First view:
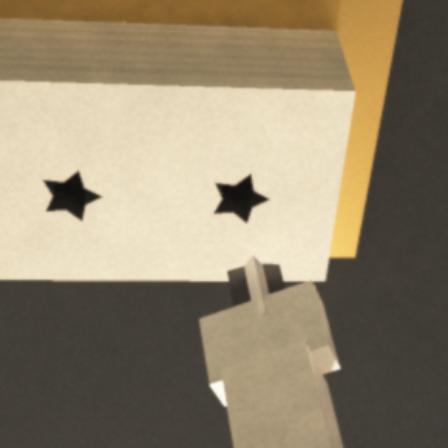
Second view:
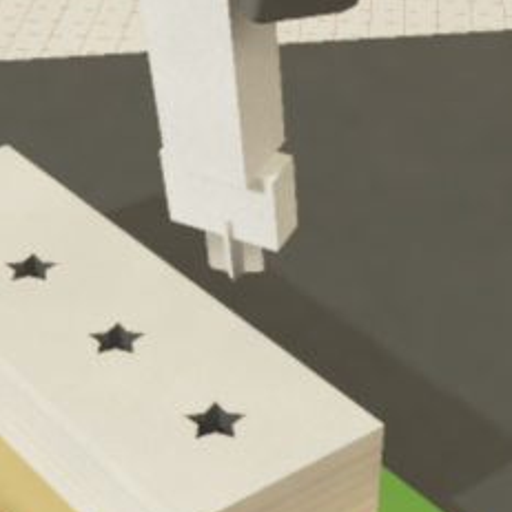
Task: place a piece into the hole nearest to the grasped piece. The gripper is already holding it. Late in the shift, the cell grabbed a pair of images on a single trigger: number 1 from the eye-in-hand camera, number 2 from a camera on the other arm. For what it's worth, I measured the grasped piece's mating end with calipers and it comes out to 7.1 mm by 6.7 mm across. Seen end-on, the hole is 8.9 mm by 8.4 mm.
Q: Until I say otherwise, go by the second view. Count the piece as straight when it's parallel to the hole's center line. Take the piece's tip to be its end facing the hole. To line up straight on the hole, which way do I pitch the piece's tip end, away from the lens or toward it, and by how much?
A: Toward the lens, 9°

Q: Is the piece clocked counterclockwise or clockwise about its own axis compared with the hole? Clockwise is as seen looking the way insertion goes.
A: Counterclockwise

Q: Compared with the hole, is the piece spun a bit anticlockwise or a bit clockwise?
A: anticlockwise

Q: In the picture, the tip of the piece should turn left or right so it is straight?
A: left

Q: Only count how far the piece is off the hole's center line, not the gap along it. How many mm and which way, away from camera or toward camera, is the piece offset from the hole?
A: 3.0 mm away from the camera.

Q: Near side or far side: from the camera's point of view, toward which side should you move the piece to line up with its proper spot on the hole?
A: Near side
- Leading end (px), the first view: (253, 272)
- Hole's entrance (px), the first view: (239, 199)
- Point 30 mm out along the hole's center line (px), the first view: (255, 329)
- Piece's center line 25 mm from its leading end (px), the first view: (286, 429)
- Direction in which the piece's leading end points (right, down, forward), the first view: [-0.16, -0.81, 0.57]
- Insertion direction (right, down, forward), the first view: [-0.09, -0.71, 0.70]
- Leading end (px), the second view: (238, 263)
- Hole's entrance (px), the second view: (215, 421)
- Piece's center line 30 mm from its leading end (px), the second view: (215, 58)
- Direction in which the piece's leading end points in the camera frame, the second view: [0.03, 0.60, 0.80]
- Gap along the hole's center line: 24.2 mm
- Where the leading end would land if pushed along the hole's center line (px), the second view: (241, 407)
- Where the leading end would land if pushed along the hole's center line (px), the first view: (240, 171)

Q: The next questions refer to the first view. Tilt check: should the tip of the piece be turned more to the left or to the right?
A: right

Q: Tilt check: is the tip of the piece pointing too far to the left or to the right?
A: left
